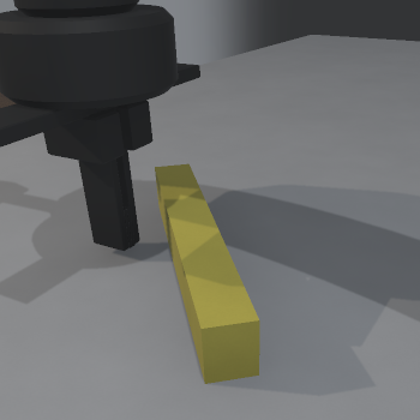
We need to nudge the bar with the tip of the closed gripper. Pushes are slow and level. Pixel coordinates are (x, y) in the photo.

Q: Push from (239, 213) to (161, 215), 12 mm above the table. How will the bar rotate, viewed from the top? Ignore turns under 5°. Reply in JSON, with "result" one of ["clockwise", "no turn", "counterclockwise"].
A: {"result": "counterclockwise"}
